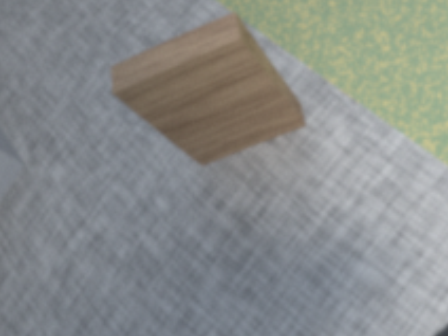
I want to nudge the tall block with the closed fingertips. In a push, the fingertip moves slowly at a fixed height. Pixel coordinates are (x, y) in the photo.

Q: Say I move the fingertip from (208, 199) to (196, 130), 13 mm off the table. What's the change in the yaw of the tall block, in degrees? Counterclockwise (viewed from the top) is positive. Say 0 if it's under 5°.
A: -23
